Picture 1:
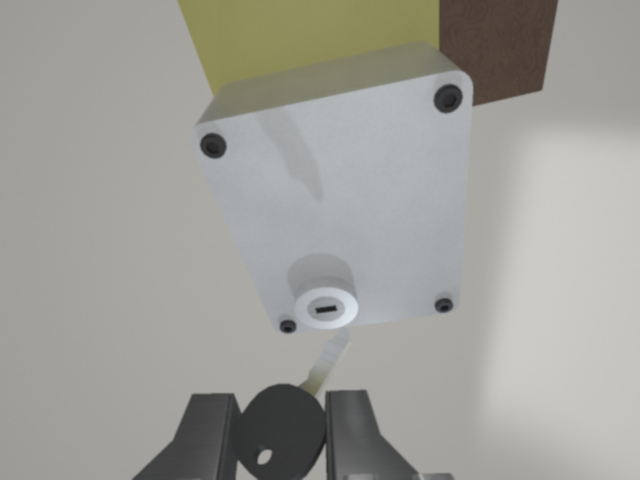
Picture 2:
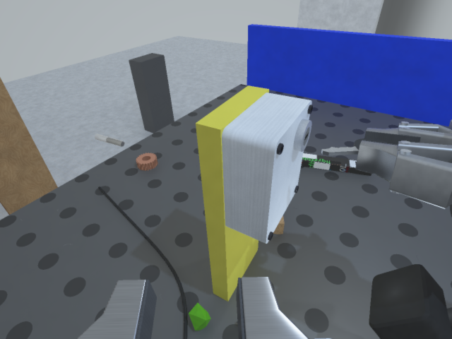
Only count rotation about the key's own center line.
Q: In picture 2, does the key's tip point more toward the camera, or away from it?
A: toward
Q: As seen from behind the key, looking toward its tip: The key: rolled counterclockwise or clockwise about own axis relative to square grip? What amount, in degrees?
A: 11.5° counterclockwise
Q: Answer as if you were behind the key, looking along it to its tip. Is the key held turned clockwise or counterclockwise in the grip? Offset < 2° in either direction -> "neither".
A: counterclockwise
